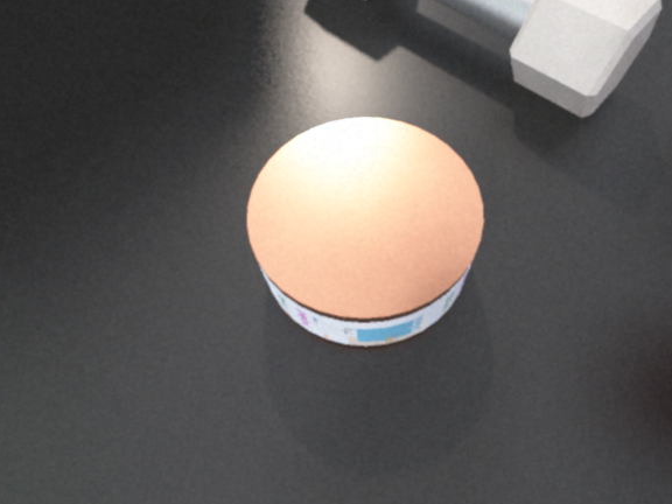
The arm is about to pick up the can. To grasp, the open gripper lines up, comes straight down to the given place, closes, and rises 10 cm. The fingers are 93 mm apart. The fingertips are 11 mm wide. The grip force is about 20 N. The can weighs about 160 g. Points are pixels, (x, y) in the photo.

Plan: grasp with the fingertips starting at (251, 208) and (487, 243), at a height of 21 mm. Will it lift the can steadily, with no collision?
Yes.
